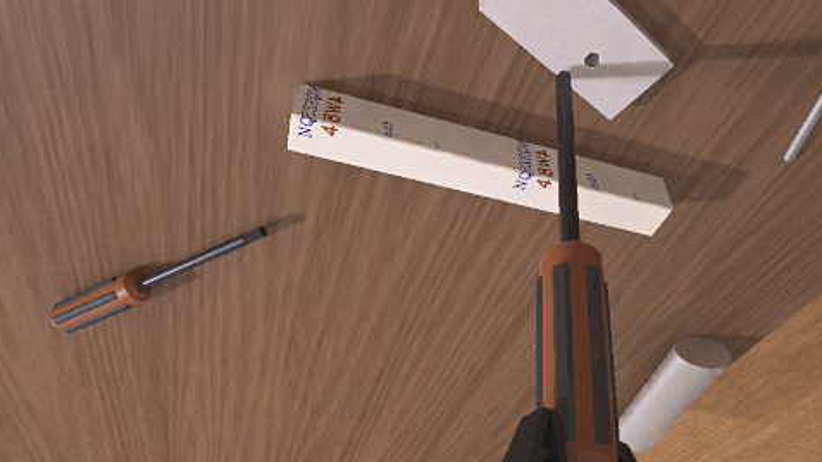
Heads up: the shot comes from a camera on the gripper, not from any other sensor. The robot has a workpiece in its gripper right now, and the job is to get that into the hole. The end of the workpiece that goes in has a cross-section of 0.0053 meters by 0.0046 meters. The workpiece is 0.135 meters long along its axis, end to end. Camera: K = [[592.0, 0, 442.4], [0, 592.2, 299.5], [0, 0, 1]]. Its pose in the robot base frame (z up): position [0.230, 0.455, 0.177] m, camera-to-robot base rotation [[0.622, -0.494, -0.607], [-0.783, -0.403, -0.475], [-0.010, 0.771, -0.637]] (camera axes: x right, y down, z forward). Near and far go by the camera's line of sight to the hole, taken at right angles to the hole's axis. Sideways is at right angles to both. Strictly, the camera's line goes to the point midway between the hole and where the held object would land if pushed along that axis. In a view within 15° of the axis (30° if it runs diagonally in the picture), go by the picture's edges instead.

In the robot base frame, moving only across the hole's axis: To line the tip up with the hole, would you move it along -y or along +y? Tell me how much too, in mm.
-y, 4.4 mm
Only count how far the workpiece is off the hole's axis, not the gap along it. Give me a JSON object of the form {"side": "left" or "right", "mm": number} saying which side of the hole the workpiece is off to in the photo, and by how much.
{"side": "left", "mm": 10.2}
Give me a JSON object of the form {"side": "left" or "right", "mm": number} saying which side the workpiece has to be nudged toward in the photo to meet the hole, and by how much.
{"side": "right", "mm": 10.2}
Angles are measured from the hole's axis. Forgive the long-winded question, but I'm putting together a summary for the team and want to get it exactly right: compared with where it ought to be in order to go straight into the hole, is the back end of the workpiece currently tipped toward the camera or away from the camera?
Away
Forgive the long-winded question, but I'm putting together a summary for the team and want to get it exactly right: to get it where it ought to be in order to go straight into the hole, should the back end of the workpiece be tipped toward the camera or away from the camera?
Toward
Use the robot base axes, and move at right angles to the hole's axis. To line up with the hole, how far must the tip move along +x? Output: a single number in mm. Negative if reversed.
9.2
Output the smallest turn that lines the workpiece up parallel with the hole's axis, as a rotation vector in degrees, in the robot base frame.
[0, 7, 0]
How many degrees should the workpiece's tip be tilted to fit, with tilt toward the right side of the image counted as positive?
-6°
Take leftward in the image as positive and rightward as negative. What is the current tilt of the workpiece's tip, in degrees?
-6°
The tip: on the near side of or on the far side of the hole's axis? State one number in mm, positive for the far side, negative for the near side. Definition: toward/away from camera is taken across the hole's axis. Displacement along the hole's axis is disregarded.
0.6
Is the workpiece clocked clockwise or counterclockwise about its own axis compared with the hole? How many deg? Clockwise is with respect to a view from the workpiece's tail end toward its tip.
Can't tell exactly from this view: somewhere between 18° clockwise and 10° counterclockwise. A closer look or another angle would help.
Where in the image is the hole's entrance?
(592, 60)
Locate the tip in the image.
(563, 76)
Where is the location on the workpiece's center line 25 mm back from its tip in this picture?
(565, 126)
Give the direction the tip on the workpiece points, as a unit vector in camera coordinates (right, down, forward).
[0.09, -0.83, 0.56]
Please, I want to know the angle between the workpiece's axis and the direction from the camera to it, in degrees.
35°
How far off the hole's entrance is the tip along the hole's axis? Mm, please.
2.1 mm
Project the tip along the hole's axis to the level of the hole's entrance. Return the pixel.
(562, 73)
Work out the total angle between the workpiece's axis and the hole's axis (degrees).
7°
